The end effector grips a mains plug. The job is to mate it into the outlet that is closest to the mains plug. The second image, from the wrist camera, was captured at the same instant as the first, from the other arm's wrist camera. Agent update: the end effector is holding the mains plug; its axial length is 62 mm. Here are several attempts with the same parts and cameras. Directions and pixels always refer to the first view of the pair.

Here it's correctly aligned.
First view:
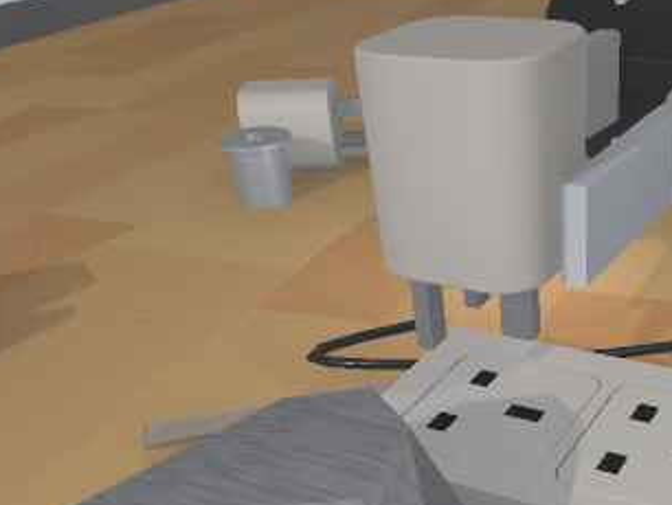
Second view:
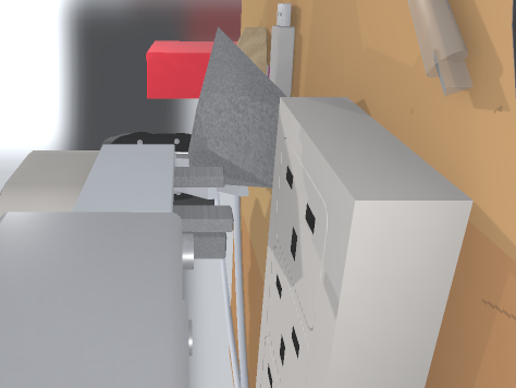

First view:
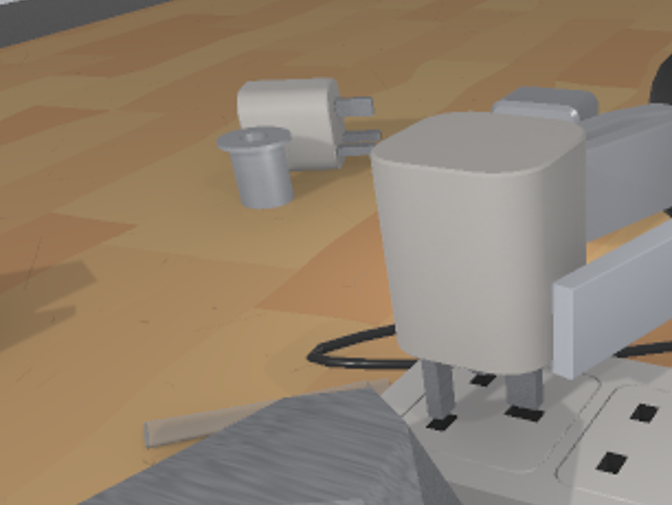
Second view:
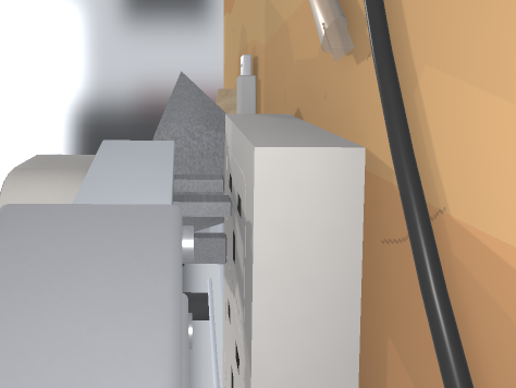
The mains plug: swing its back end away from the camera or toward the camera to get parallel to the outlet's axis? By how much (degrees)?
0°

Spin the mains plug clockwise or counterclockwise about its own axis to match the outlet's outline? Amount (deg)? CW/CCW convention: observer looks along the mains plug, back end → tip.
0°

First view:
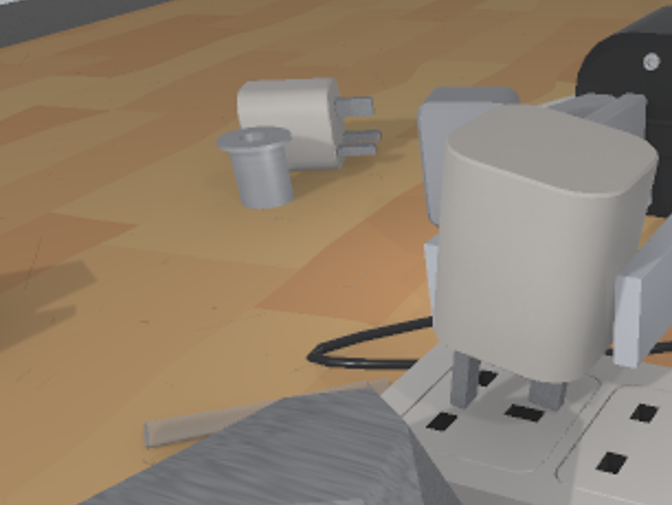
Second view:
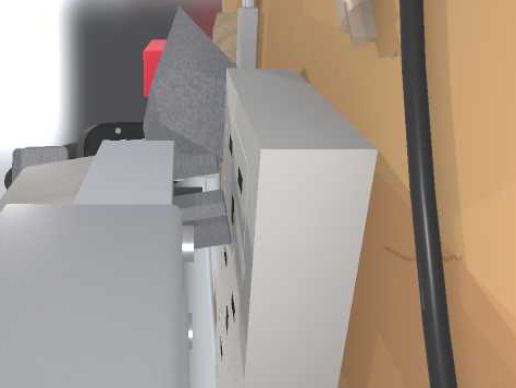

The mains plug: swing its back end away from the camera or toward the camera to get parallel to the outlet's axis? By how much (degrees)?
Away, 5°

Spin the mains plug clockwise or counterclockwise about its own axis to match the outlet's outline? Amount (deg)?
0°

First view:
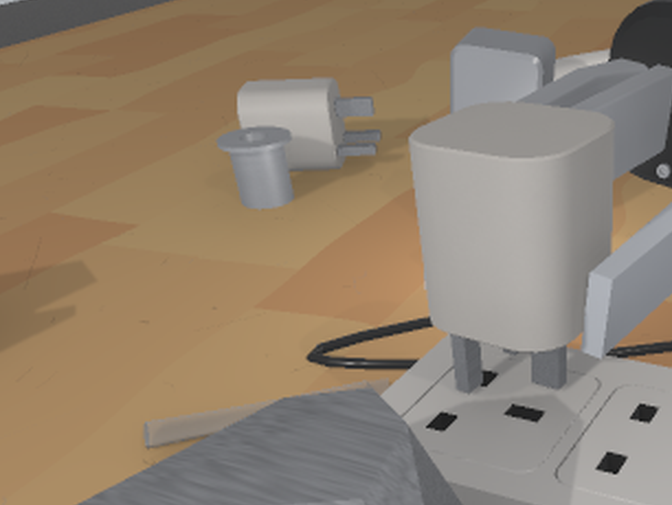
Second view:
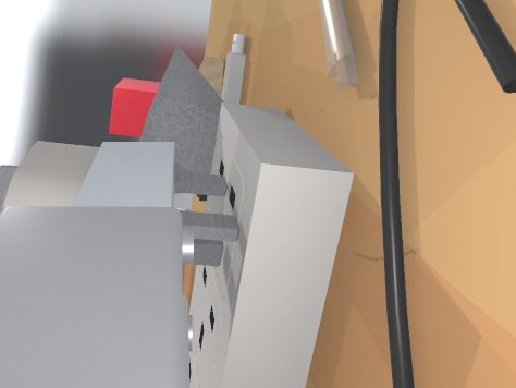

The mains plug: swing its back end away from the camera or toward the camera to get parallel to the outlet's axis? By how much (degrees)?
0°

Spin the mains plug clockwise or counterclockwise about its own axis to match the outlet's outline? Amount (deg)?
Counterclockwise, 6°
